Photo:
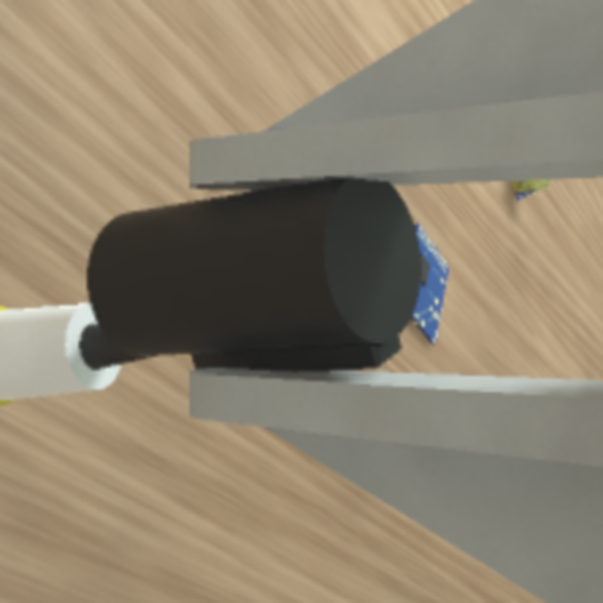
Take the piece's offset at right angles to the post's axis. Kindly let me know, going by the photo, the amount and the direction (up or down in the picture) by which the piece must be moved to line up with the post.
Down, 7 mm

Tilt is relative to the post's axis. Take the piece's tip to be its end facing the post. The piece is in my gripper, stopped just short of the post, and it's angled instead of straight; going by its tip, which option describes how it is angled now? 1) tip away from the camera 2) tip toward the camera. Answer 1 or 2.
1

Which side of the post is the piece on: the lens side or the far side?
the lens side

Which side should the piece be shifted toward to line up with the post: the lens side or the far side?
the far side
